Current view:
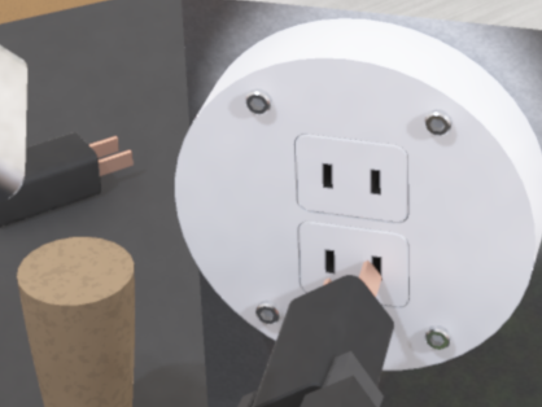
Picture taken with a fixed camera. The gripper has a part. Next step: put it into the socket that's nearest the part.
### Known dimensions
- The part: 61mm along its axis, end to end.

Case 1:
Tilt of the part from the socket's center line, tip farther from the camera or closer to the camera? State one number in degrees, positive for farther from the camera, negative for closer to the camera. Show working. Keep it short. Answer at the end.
If it were straight, the part would be seen about 38° from end-on
It's seen about 37° from end-on
Its tail end leans 38 - 37 = 1° closer to the camera, so its tip points farther from the camera
Final answer: +1

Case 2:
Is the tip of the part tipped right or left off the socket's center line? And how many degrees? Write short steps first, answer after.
Tip at [353, 278]
30 mm back along its center line: [331, 347]
If it were straight, that would be at [324, 346]
The difference has a component of 6.5 px right
At about 4.01 px/mm, that's 6.5 / 4.01 = 1.6 mm
Its tail end leans asin(1.6 / 30) = 3° that way, so its tip points left
Final answer: Left, 3°

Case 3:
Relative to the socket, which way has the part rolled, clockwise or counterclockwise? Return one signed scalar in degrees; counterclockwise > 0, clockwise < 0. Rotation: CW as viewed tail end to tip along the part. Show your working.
Across its tip, its midline runs from [346, 269] to [360, 286]
Matched to the socket, that would run from [353, 268] to [353, 287]
So it's rolled about 34° counterclockwise
Final answer: +34

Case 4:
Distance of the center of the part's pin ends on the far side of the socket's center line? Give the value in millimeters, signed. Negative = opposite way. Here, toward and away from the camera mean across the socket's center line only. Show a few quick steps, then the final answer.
Tip at [353, 278], socket at [353, 264]
Gap along the axis ≈ 0.6 mm
Pushed straight in, it lands at [354, 276]
Its miss has a component of 10.6 px farther from the camera
Scale that way ≈ 3.0 px/mm
Offset = 10.6 / 3.0 = 3.5 mm
Final answer: +3.5
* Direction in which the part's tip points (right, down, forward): [0.25, -0.46, 0.85]
